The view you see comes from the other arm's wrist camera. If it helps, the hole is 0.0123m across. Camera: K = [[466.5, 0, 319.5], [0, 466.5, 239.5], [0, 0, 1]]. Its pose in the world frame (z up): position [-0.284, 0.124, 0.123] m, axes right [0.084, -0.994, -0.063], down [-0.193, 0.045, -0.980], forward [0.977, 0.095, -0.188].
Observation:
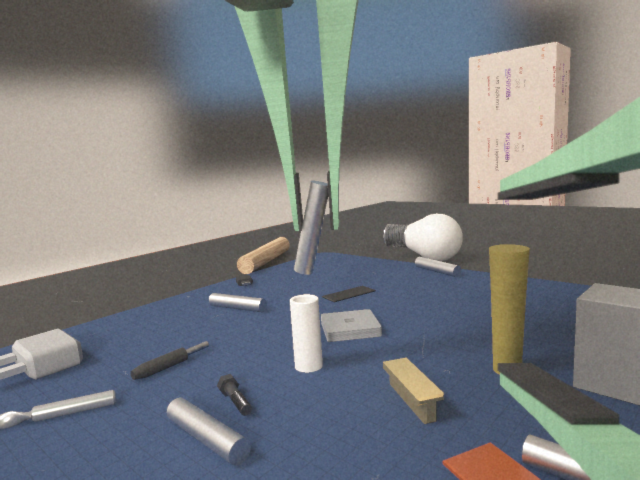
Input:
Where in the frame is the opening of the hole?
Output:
x=304, y=298

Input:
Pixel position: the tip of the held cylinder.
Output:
x=303, y=270

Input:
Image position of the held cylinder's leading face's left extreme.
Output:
x=293, y=269

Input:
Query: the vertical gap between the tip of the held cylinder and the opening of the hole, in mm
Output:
16 mm

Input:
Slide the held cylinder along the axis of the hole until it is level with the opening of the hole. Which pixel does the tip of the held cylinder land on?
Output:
x=305, y=297

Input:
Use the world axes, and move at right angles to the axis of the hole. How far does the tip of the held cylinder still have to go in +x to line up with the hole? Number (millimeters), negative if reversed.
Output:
-2

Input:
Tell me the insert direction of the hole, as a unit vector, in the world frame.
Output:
[0.00, 0.00, -1.00]

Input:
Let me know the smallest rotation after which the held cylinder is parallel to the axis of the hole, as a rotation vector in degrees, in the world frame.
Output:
[-15, 4, 0]

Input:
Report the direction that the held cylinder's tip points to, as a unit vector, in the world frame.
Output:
[0.07, 0.26, -0.96]

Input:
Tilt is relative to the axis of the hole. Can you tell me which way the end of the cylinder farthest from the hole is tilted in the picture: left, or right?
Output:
Right

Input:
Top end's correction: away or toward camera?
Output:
away

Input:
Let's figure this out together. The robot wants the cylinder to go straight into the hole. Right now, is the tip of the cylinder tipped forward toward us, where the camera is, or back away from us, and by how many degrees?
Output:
Back away from us, 6 degrees.

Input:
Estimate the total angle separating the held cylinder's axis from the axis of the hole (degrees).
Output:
16 degrees
